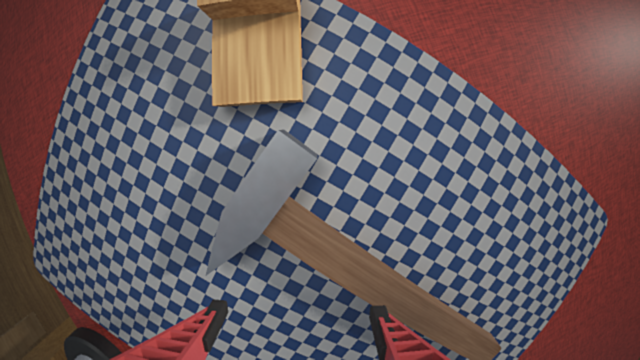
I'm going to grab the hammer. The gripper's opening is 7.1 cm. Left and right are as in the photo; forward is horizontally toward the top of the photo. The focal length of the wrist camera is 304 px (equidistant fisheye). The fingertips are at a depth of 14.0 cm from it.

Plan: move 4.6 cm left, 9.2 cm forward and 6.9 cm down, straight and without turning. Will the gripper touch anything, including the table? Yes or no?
Yes
